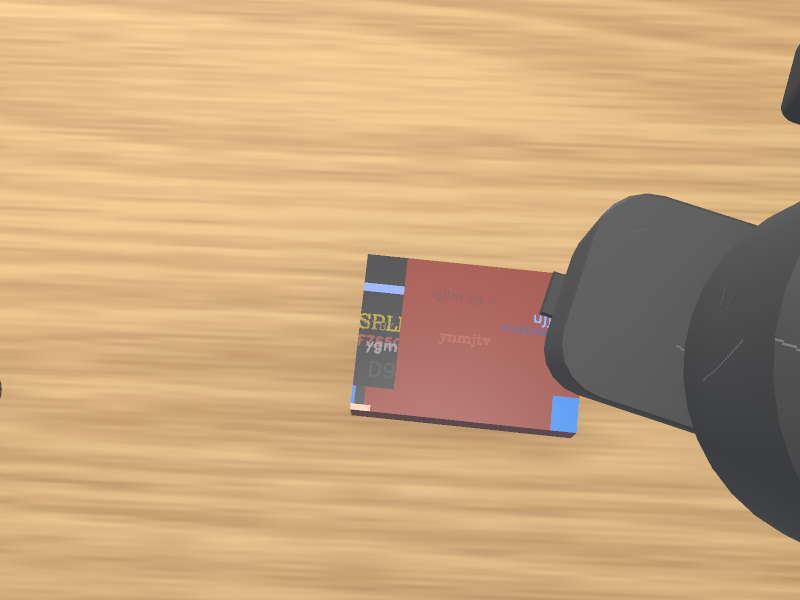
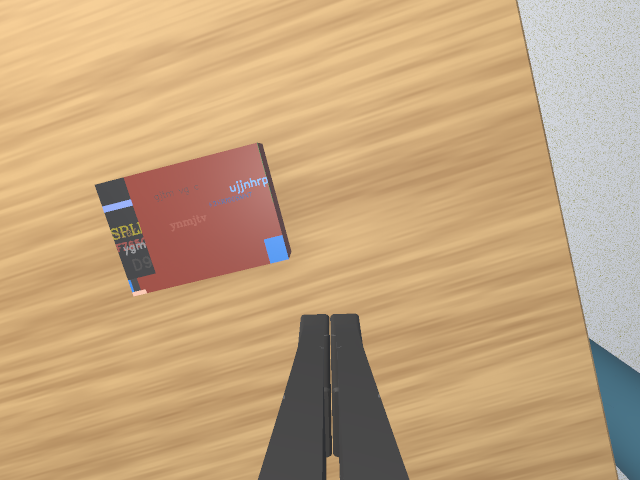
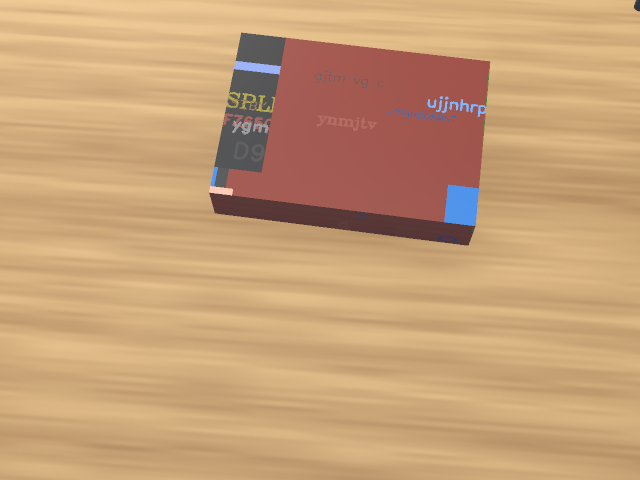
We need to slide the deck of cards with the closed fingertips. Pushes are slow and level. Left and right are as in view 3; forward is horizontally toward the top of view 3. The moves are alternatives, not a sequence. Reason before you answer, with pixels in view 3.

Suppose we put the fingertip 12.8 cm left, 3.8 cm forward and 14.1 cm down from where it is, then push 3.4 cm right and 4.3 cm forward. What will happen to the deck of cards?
Center of mass: [352, 137]
Path: [190, 133] to [282, 34]
Looking along the push, its line passes 4.7 cm left of the center of mass.
Pushing on the left turns it clockwise.
Answer: It slides, and turns clockwise by about 25° (seen from above).

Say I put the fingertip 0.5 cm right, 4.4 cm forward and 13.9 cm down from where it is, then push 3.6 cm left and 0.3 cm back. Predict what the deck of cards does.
Center of mass: [352, 137]
Path: [547, 114] to [450, 122]
The line of the push goes through the center of mass.
That leaves almost no lever to turn it.
Answer: It slides along with almost no turn.
